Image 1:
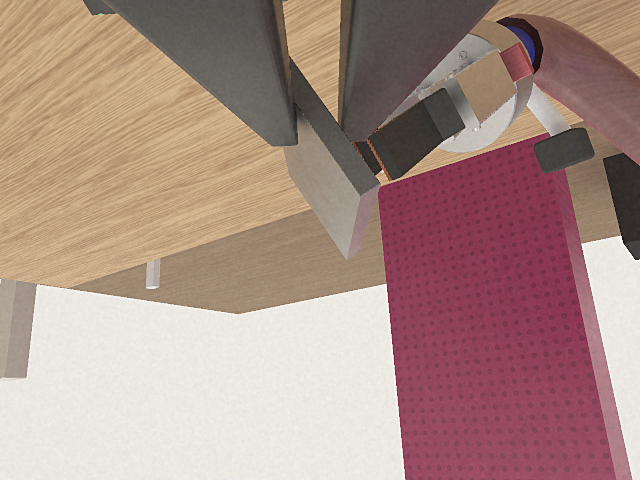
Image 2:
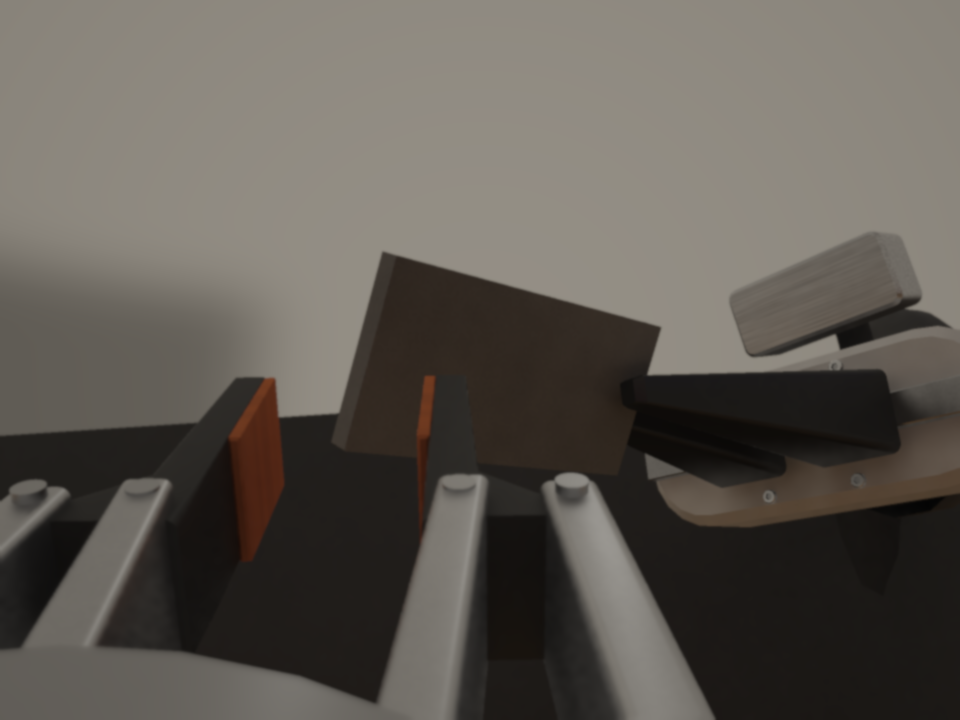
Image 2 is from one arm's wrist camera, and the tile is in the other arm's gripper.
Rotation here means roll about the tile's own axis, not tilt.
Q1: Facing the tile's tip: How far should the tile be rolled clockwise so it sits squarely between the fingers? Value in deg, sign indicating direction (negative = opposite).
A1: -30
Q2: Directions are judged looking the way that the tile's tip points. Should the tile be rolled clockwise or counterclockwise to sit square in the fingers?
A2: clockwise
